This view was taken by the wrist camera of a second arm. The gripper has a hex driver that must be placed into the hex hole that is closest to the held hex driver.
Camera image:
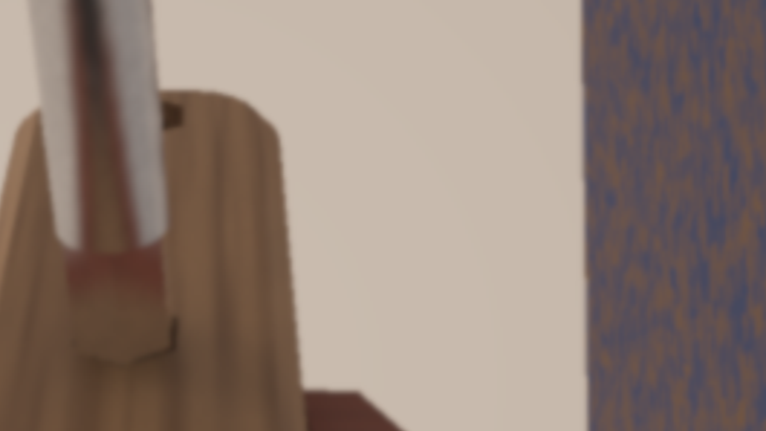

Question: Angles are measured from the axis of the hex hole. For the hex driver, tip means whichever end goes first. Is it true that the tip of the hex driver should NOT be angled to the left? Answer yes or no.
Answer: no
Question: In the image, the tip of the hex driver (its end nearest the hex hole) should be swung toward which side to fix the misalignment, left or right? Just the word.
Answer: left
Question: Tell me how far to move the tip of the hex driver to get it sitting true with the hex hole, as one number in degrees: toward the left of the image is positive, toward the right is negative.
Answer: 6°
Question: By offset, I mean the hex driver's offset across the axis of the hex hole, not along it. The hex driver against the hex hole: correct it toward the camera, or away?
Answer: away
